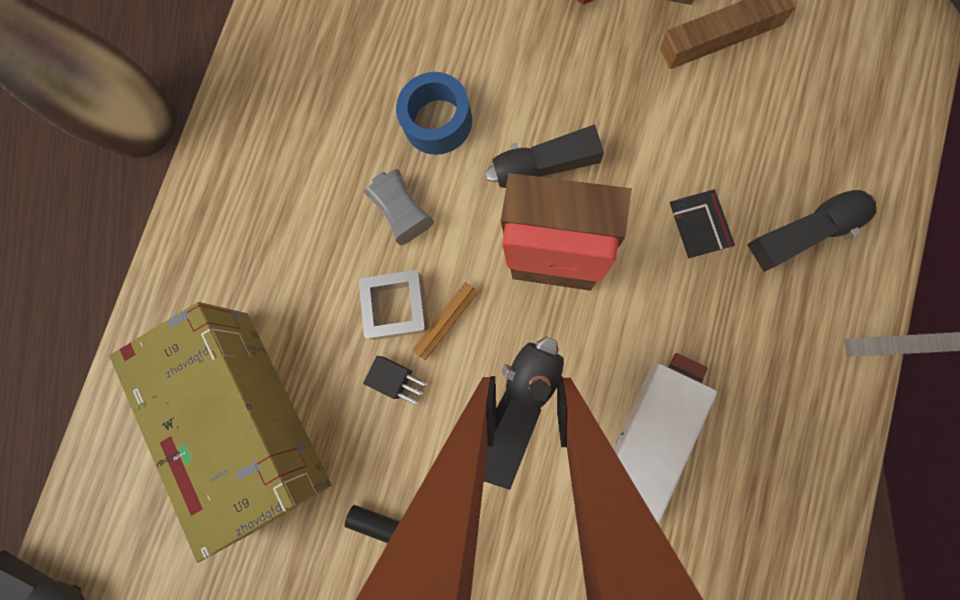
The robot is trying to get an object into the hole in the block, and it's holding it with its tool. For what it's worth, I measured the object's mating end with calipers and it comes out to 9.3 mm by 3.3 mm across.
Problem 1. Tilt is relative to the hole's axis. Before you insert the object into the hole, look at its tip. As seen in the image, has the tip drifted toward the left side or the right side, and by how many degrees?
The right side, 16 degrees
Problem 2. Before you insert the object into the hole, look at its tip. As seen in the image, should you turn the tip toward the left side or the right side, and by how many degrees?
The left side, 16 degrees
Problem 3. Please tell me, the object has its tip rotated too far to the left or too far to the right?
Too far to the right.
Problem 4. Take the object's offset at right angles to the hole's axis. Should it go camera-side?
Yes.
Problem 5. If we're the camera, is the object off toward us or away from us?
away from us
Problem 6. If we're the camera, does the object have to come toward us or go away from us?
toward us
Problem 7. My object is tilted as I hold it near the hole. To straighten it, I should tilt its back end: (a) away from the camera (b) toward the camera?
b
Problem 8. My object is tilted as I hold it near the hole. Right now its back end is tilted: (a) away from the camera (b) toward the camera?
a
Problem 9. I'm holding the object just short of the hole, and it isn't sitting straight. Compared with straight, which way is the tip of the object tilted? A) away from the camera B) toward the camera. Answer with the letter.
B
